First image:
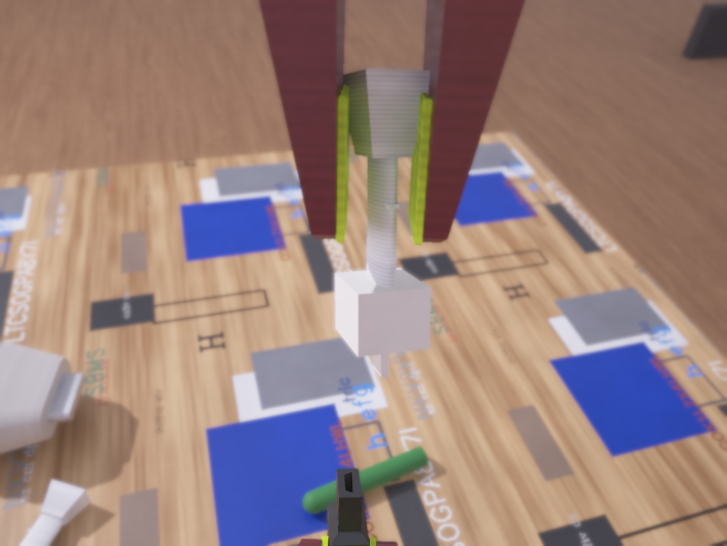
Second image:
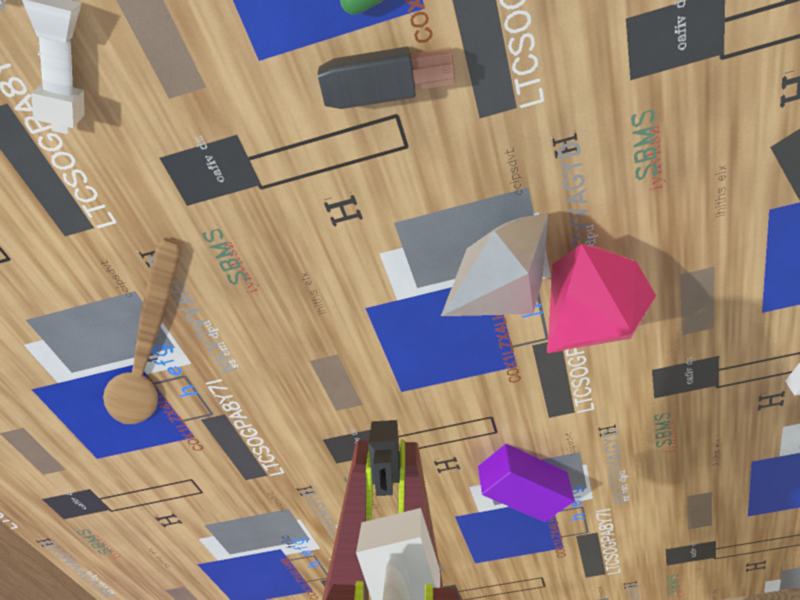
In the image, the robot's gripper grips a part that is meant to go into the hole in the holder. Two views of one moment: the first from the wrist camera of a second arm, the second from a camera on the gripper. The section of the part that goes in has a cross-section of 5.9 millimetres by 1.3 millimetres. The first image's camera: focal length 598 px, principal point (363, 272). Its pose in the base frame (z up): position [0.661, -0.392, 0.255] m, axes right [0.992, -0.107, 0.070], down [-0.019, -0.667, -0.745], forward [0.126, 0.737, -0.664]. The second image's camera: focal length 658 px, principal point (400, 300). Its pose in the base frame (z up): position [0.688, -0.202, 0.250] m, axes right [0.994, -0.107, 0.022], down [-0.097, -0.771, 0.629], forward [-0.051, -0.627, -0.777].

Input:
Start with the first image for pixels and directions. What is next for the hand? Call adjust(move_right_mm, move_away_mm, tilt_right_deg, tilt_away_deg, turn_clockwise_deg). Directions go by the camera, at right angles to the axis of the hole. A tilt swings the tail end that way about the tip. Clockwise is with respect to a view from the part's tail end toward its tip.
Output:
adjust(-4.8, -0.5, 2, -1, 12)

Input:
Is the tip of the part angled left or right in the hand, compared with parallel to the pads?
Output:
right

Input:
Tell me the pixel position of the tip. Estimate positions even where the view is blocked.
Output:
(379, 371)

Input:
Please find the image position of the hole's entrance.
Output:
(349, 482)

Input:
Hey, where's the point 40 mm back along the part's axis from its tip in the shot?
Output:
(382, 136)

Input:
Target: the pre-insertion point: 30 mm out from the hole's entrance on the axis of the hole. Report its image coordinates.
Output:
(353, 329)

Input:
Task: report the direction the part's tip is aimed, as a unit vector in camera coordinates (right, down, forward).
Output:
[0.00, 0.97, 0.25]

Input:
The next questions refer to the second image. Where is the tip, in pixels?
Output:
(402, 529)

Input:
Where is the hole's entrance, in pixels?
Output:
(383, 479)

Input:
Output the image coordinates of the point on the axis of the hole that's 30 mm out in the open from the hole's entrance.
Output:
(377, 552)

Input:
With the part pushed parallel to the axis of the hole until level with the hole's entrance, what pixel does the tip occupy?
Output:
(402, 478)

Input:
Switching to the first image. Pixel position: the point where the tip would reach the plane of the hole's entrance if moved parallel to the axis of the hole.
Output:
(375, 481)
